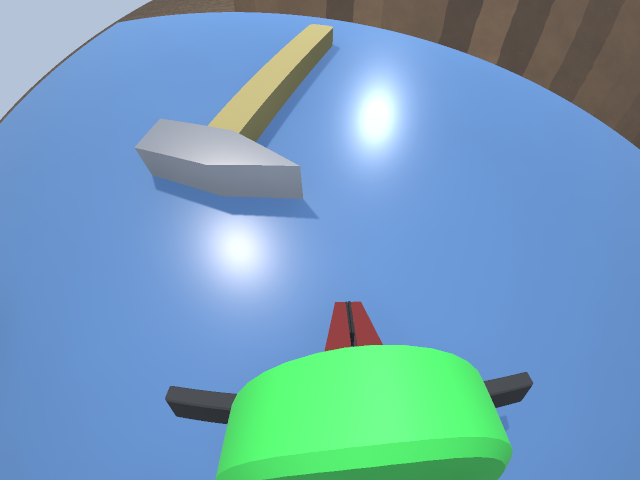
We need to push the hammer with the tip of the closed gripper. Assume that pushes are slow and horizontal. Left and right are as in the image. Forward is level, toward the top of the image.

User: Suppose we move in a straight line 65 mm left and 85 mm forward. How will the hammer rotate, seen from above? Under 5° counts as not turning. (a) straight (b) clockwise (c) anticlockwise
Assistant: c

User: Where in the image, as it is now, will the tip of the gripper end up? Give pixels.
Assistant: (223, 155)

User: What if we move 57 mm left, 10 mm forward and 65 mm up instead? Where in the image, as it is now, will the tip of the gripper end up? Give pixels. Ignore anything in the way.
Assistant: (136, 193)

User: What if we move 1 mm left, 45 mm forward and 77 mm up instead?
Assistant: (354, 61)

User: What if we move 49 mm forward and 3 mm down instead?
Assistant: (343, 210)
